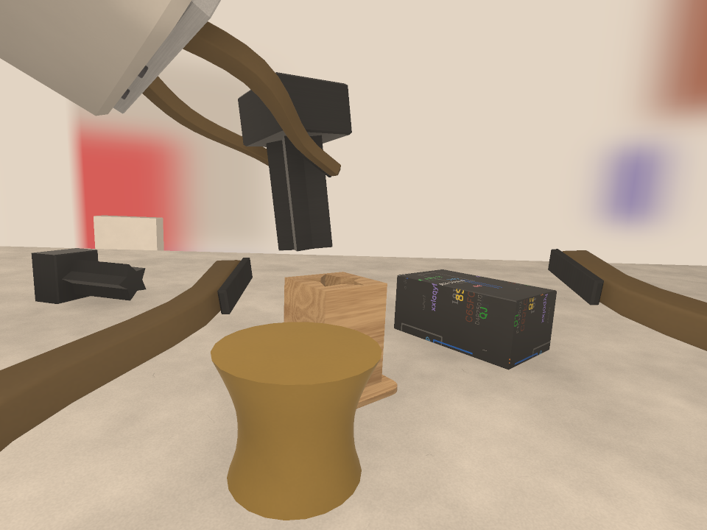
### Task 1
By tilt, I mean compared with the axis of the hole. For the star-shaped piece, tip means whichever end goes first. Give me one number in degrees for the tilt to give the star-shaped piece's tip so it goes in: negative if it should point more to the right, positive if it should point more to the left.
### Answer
+8°
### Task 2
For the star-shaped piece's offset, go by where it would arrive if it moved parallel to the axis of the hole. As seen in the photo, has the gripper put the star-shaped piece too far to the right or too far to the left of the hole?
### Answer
It has put it too far to the left.
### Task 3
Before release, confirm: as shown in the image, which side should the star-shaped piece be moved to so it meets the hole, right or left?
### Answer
Right
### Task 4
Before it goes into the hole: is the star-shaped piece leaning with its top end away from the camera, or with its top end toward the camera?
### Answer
away
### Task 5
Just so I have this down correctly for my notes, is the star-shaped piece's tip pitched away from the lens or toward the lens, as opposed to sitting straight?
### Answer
Toward
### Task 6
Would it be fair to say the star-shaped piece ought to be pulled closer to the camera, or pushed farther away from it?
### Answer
pulled
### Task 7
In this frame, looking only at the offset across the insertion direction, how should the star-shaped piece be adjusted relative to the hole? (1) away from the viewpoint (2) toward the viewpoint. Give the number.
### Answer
2
